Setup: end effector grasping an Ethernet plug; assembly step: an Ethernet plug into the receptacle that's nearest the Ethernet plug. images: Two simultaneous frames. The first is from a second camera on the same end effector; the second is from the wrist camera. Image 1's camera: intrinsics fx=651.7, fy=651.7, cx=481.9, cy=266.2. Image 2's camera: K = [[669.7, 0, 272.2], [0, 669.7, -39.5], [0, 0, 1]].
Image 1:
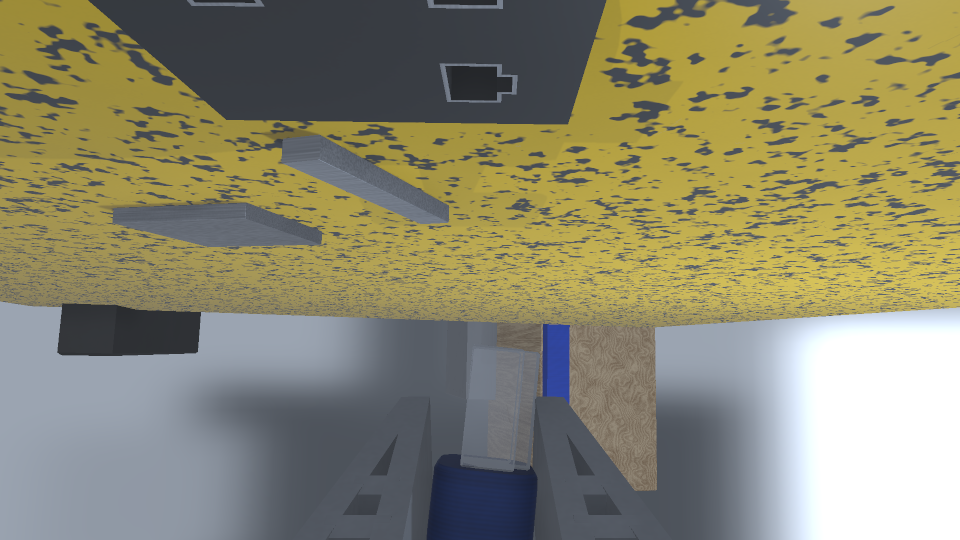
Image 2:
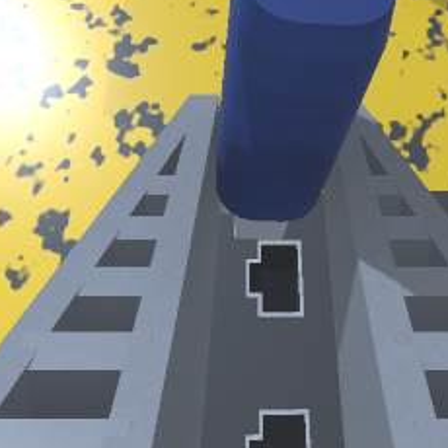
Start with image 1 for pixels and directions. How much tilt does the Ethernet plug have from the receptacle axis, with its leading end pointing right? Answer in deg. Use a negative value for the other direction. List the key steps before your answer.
Leading end at [497, 348]
20 mm back along its center line: [482, 503]
If it were straight, that would be at [494, 503]
The difference has a component of 12.6 px left
At about 7.69 px/mm, that's 12.6 / 7.69 = 1.6 mm
Its back end leans asin(1.6 / 20) = 5° that way, so its leading end points right
=> 5

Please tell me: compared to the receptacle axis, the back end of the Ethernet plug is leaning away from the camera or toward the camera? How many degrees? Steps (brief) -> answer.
If it were straight, the Ethernet plug would be seen about 90° from end-on
It's seen about 87° from end-on
Its back end leans 90 - 87 = 3° toward the camera, so its leading end points away from the camera
=> toward, 3 degrees
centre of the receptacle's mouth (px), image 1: [472, 84]
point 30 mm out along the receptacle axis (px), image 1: [467, 293]
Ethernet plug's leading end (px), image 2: [258, 197]
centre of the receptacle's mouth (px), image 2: [280, 277]
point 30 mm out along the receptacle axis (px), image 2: [286, 216]
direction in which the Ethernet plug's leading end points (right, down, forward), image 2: [-0.10, 0.63, 0.77]
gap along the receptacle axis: 37.3 mm
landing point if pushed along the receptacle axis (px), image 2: [256, 278]
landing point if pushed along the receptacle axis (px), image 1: [502, 84]

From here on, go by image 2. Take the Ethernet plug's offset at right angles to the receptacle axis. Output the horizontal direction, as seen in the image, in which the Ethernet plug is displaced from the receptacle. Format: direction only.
left

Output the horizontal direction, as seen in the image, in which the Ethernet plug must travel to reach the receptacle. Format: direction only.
right
